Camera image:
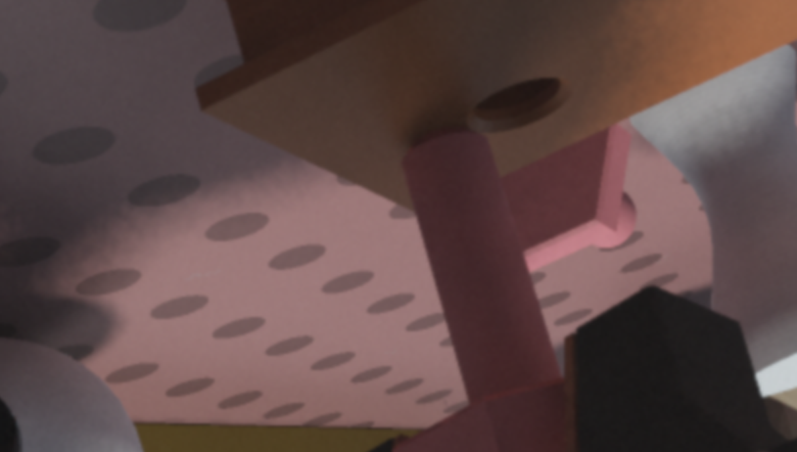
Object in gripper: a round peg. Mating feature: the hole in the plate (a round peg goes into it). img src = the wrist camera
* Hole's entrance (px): (520, 105)
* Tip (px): (441, 140)
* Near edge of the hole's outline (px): (515, 88)
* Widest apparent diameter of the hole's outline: 93 px
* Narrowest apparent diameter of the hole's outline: 35 px
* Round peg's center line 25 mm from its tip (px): (520, 407)
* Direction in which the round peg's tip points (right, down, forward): [-0.30, -0.88, 0.38]
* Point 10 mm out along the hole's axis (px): (556, 206)
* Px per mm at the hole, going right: 11.2
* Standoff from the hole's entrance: 0.2 mm

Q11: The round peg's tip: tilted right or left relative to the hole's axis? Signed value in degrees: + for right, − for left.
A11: 2

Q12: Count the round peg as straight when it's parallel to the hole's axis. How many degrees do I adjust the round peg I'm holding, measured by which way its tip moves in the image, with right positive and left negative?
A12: -2°

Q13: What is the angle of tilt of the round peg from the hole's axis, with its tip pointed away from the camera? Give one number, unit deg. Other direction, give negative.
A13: 1
